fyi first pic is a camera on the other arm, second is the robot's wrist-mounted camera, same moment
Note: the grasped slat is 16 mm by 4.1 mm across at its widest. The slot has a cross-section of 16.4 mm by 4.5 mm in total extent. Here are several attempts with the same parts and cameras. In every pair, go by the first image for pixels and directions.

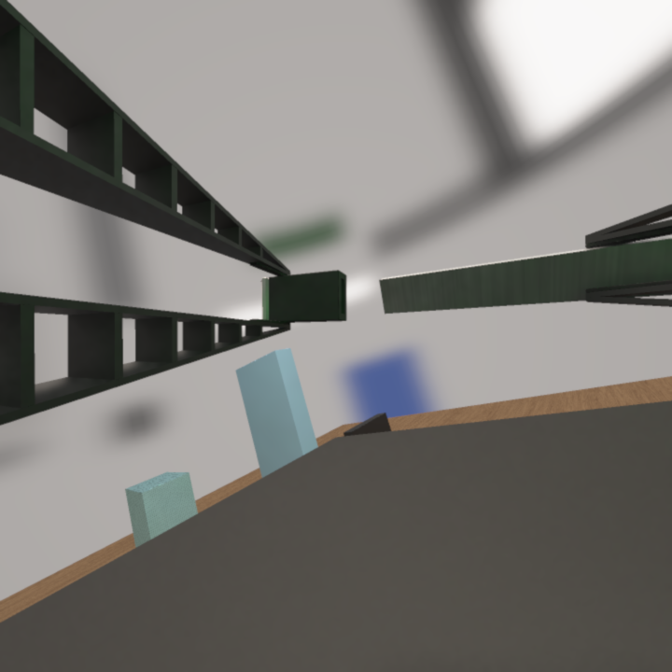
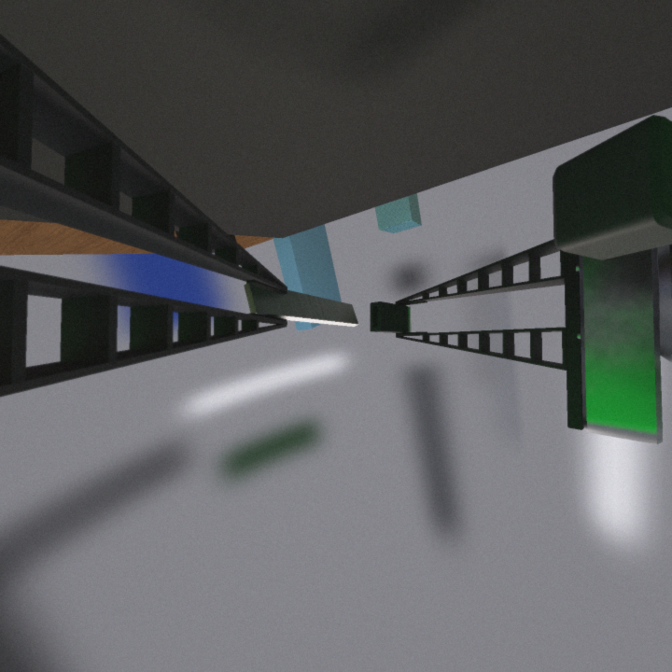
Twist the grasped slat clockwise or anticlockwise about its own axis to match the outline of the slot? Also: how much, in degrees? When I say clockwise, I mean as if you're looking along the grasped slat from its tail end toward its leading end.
20.4° clockwise
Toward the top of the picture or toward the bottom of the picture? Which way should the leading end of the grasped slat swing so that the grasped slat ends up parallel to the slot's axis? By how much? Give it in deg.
2.3° up
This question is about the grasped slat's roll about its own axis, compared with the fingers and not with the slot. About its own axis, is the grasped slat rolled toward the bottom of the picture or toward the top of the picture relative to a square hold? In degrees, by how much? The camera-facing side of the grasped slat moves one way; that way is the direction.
20.4° down
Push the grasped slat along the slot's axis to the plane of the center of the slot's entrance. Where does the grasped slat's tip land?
(347, 298)
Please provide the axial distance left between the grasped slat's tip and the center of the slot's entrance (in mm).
17.8

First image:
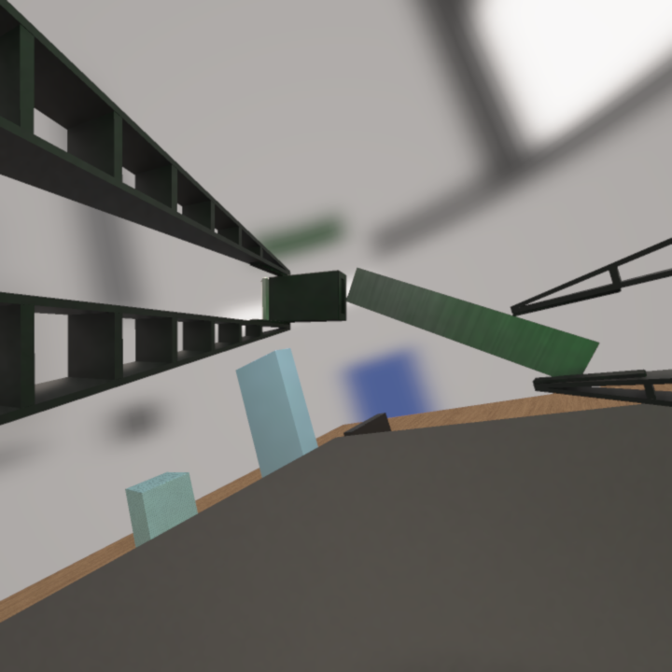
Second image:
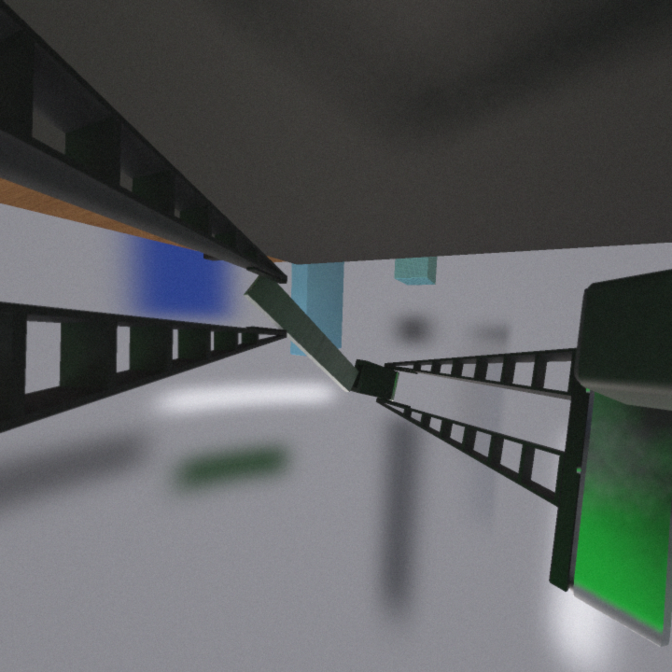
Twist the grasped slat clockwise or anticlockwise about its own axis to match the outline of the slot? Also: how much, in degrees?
5.0° clockwise
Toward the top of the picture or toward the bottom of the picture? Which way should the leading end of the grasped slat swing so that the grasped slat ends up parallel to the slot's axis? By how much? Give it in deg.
21.1° down
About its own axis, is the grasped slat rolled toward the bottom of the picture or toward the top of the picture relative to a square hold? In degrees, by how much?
1.6° up
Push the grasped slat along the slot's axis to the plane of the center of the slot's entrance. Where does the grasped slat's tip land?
(342, 285)
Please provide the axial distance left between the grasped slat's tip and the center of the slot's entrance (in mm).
5.0

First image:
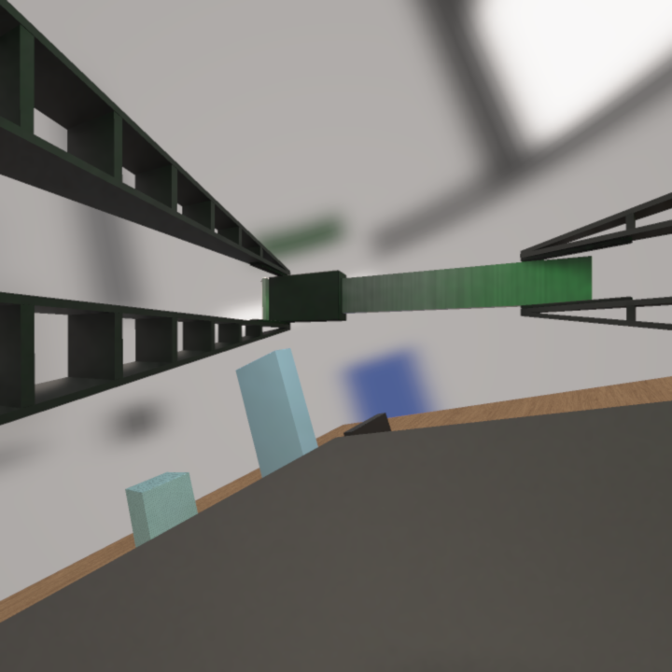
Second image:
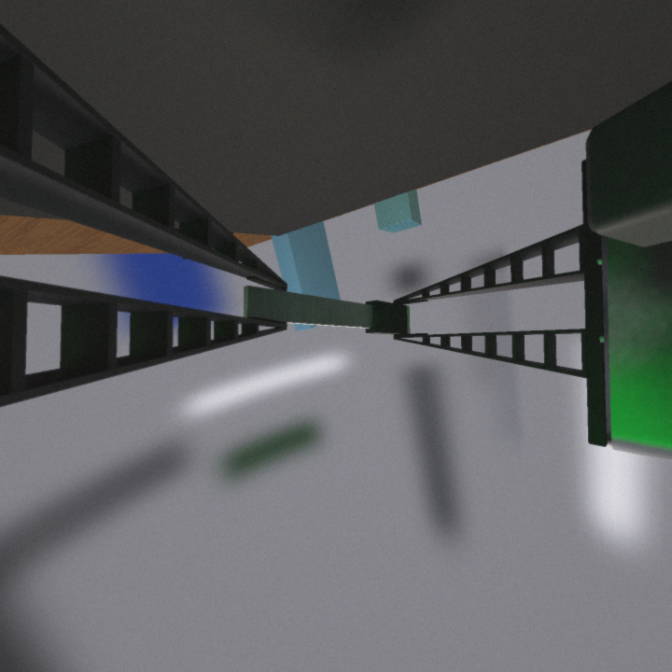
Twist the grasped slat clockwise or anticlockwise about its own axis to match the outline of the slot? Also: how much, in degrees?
0.0°
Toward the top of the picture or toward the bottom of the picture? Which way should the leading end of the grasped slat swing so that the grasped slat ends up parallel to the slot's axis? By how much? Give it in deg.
0.0°
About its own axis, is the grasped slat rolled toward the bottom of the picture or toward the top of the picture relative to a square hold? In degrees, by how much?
0.0°
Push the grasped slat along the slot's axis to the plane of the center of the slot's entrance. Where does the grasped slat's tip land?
(342, 296)
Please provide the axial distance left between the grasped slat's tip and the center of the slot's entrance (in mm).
0.1

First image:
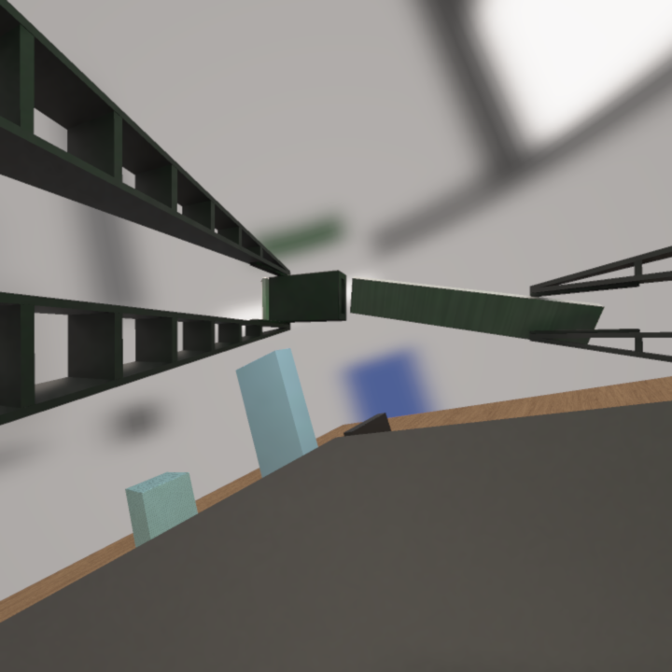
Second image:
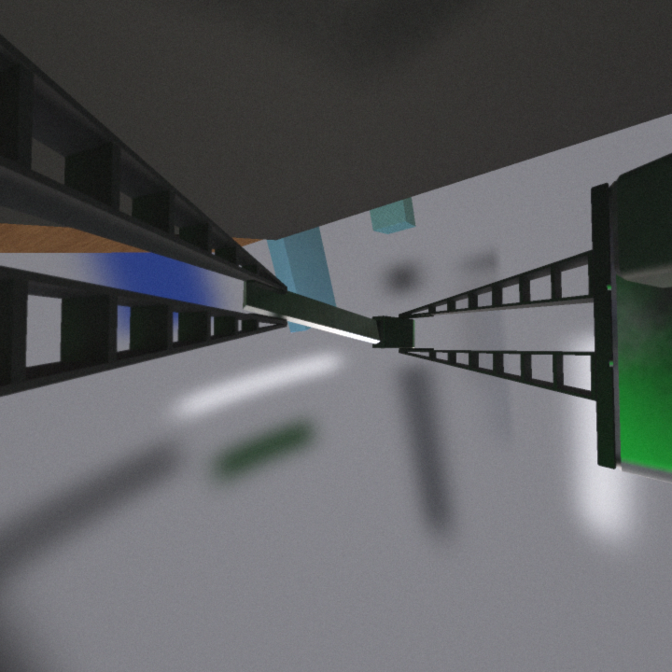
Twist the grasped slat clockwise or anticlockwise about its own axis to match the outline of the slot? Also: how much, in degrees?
21.4° clockwise
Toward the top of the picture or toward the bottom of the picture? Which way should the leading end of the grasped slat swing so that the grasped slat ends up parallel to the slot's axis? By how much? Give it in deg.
10.7° down
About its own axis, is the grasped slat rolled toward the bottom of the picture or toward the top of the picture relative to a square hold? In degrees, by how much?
21.9° down
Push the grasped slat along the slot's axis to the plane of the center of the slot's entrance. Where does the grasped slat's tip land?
(341, 295)
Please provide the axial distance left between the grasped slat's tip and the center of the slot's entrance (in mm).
5.4

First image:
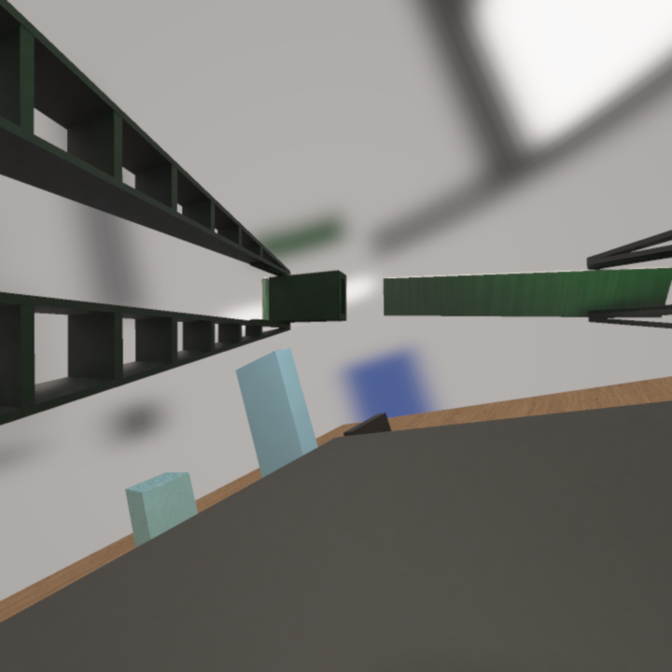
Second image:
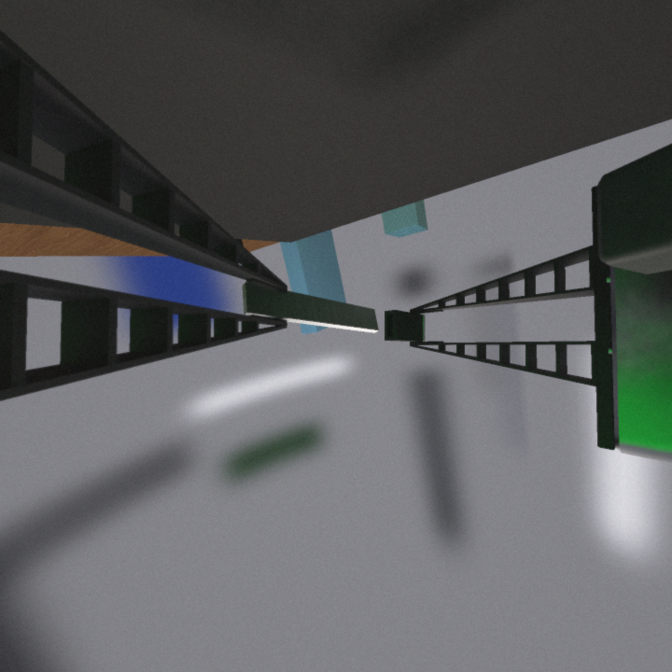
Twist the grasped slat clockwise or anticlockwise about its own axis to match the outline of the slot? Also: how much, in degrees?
16.8° clockwise
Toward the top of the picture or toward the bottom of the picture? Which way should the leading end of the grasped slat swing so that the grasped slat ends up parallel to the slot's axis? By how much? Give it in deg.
2.6° down
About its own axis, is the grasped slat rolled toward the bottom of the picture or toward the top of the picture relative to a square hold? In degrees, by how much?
16.9° down
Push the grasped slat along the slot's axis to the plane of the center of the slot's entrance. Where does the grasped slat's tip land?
(341, 299)
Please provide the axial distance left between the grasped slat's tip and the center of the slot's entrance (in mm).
20.0
